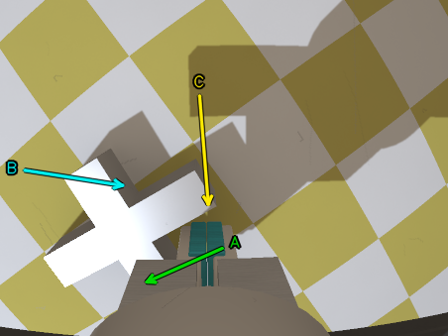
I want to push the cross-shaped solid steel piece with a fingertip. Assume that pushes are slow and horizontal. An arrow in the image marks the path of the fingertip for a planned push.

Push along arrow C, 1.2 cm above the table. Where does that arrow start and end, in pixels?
From [199, 95] to [208, 204]

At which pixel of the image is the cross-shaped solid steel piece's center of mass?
[128, 224]

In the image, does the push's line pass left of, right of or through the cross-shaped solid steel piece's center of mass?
Right of it

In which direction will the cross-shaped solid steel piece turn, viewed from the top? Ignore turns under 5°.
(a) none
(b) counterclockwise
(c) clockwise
c
